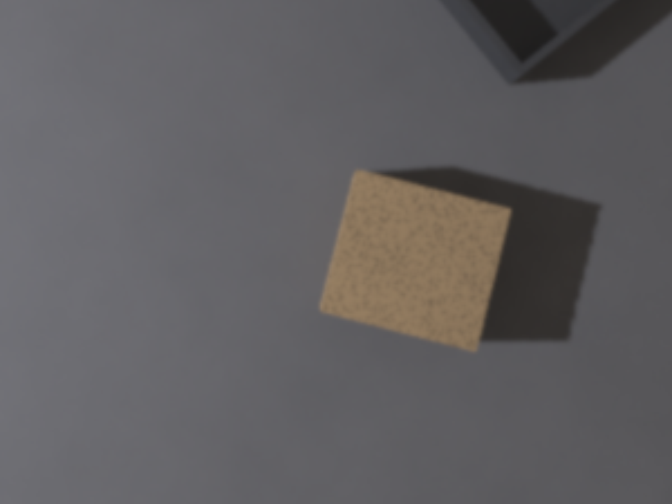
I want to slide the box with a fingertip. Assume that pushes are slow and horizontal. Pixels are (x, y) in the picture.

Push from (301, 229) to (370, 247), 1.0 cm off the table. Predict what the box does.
It slides along with almost no turn.
